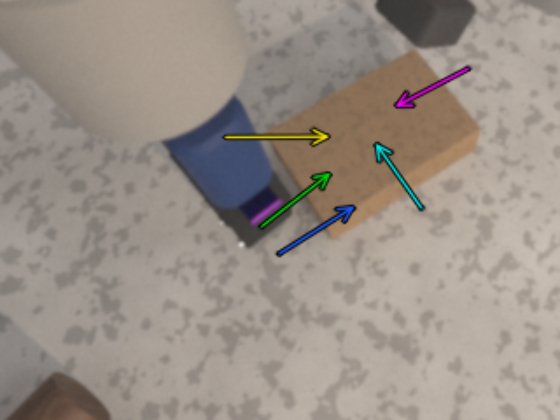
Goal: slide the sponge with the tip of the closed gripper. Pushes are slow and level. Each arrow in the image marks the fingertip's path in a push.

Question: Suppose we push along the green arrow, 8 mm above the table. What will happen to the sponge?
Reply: It slides along with almost no turn.
